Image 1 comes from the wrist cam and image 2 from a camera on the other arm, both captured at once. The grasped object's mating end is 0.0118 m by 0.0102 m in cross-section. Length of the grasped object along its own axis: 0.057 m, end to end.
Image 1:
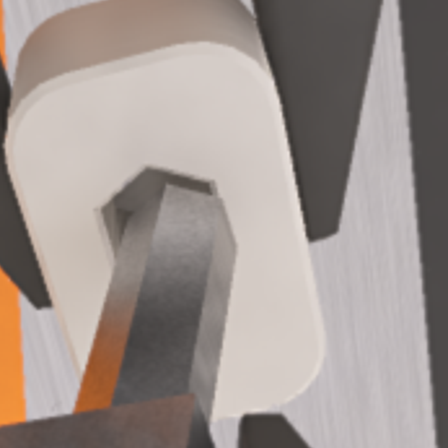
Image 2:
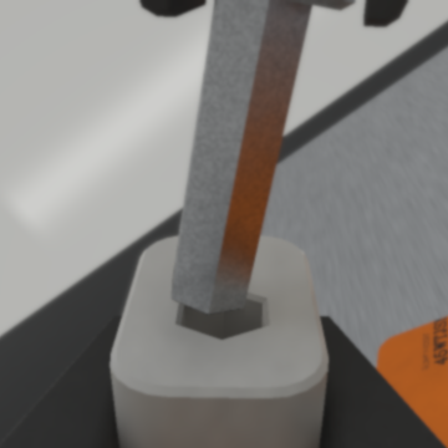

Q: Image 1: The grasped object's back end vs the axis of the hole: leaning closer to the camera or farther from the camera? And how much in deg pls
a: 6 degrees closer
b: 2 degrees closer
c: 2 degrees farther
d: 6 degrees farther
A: c

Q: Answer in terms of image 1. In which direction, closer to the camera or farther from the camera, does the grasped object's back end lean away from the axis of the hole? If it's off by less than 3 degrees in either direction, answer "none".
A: none

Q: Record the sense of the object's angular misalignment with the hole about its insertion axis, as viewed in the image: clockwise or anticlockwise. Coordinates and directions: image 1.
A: anticlockwise

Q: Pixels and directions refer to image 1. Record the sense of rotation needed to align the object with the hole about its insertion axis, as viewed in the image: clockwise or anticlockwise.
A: clockwise

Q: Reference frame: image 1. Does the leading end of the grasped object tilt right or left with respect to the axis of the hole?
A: Right

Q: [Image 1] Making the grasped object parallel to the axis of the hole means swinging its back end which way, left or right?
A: Right

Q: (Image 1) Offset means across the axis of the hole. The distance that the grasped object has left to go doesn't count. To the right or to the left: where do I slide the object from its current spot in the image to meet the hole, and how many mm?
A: To the left, 2.2 mm

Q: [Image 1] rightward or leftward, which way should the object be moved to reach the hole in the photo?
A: leftward

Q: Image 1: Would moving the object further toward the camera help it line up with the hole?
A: No

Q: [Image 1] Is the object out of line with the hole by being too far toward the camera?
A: Yes

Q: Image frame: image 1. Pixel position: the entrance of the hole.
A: (161, 226)

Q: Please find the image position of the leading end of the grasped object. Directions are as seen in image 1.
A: (183, 230)

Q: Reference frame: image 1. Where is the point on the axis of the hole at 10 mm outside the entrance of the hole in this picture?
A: (165, 273)

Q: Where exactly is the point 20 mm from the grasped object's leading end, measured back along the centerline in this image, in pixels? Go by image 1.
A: (158, 341)

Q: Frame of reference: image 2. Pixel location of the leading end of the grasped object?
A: (206, 295)

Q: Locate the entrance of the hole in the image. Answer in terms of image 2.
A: (222, 310)

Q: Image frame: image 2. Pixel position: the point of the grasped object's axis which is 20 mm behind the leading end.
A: (232, 160)

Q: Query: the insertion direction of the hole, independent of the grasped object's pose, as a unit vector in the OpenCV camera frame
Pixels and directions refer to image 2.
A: [0.00, 0.85, 0.52]

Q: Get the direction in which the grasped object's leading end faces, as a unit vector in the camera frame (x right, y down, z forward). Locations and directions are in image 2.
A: [-0.17, 0.84, 0.51]

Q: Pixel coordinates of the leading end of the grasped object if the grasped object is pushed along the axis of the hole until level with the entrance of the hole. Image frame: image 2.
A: (206, 312)

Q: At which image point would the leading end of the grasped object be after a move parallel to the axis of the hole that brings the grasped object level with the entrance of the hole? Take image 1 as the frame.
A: (182, 217)
